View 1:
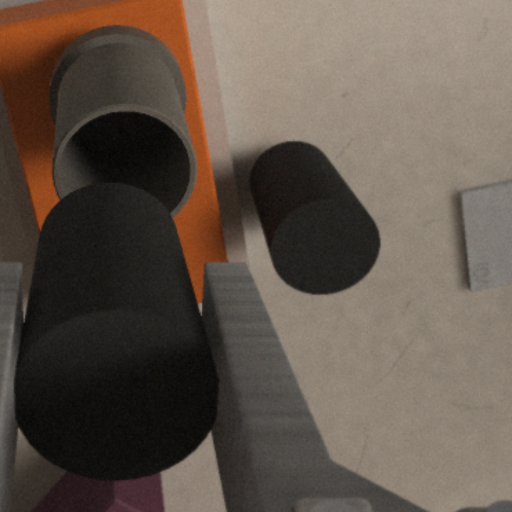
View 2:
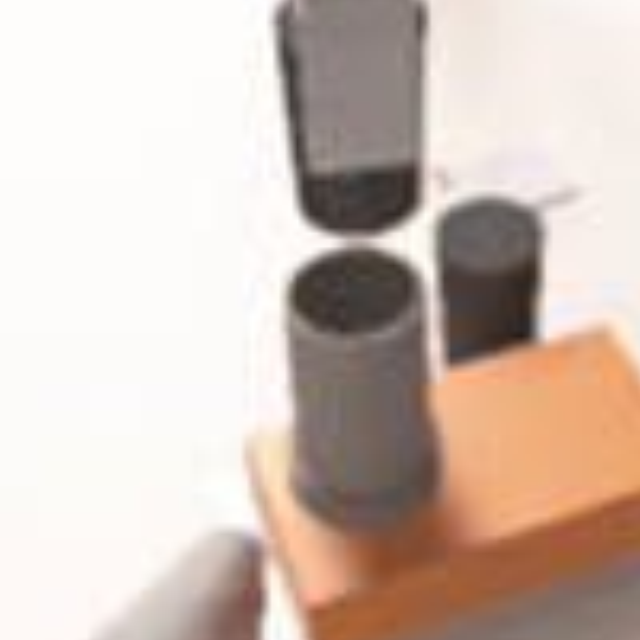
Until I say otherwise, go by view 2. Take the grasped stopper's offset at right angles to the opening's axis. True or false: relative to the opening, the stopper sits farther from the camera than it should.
False
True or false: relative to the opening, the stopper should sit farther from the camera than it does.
True
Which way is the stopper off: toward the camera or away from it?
Toward the camera, 3 mm.
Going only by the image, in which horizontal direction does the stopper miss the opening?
Rightward
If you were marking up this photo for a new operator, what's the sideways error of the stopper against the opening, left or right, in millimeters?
Right, 2 mm
